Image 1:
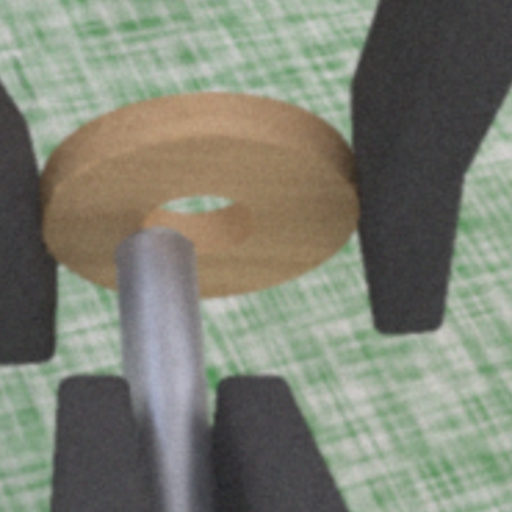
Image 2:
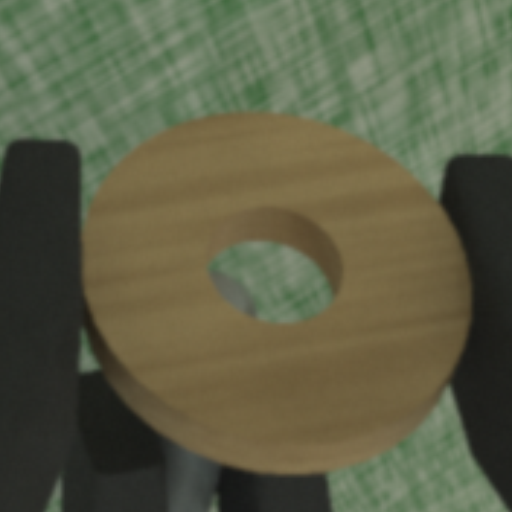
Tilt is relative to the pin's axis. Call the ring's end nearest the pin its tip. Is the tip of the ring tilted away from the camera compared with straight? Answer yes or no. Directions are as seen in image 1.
no
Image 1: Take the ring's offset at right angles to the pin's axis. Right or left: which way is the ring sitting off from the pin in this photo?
right
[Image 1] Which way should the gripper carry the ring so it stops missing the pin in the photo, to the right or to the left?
It should carry it to the left.
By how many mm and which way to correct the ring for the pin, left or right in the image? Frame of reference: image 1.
4.6 mm left
